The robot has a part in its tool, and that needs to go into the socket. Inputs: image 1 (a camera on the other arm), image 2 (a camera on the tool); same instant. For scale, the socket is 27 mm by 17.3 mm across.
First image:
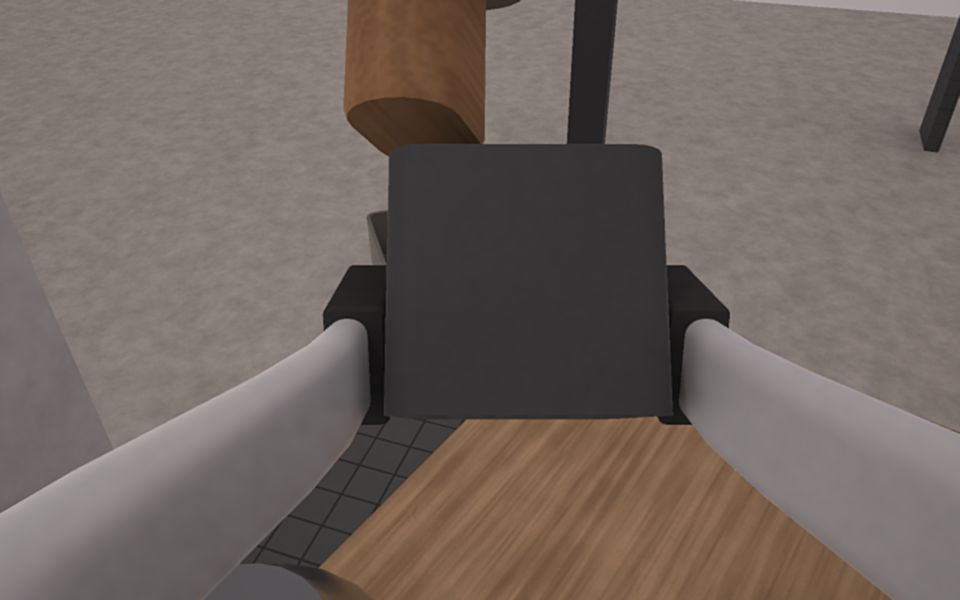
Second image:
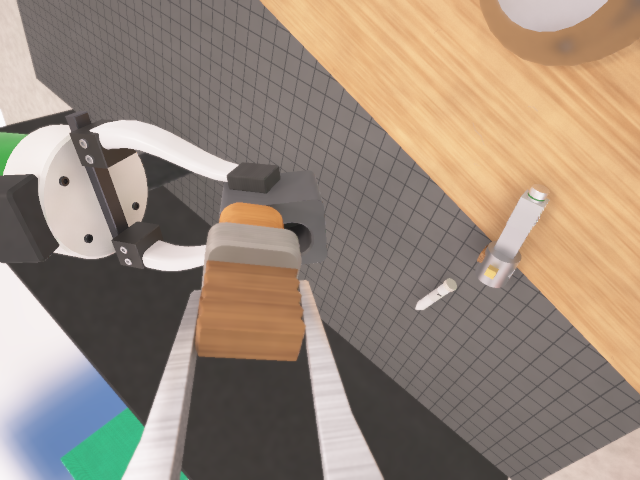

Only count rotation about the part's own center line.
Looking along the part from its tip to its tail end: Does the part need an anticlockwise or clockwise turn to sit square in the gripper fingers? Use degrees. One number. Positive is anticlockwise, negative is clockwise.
-13
